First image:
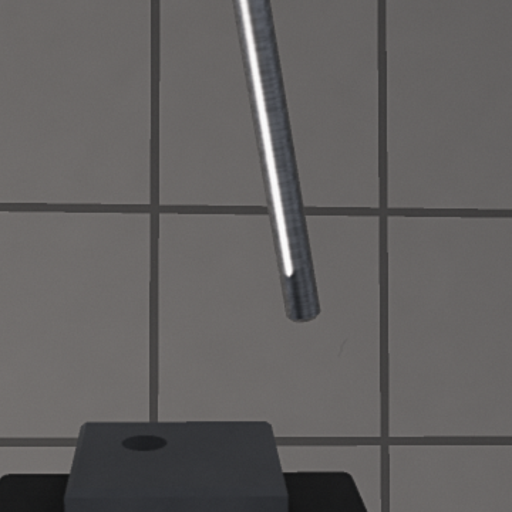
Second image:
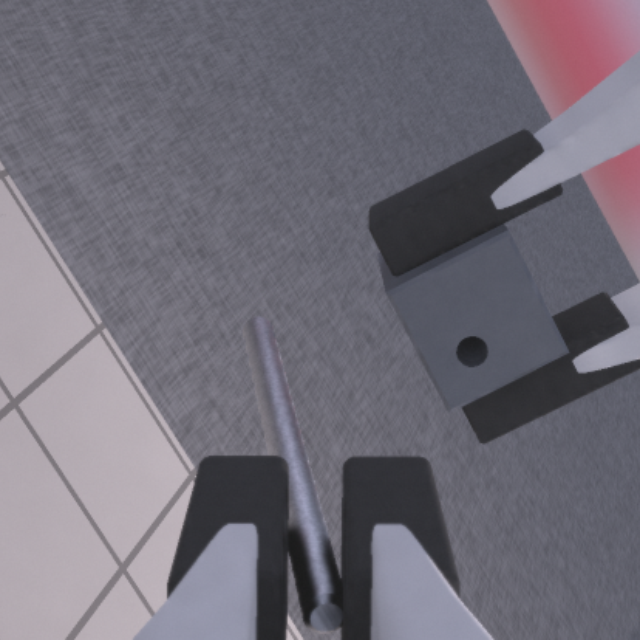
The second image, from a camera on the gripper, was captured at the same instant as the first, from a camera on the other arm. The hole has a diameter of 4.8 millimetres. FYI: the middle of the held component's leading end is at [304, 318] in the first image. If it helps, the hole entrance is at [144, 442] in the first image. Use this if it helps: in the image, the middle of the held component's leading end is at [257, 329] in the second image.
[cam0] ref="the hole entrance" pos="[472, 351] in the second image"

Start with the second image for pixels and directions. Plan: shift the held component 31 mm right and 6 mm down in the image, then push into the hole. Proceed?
No. Swing the held component's back end 8 deg left and 8 deg up in the image, pivoting on its leading end. Then make that move, and push it straight in.
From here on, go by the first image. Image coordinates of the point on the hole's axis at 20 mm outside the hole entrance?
[142, 255]
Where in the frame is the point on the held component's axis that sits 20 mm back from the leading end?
[278, 162]
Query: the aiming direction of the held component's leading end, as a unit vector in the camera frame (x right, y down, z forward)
[0.18, 0.94, 0.29]
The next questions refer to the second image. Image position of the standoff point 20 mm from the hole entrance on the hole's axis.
[489, 391]
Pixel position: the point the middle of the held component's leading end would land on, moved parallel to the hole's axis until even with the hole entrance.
[259, 317]
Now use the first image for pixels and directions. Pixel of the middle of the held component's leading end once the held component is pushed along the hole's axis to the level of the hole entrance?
[303, 372]
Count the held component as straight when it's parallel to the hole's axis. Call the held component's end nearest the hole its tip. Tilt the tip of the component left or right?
Left
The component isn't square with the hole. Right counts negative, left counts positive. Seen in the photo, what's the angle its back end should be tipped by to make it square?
-10°
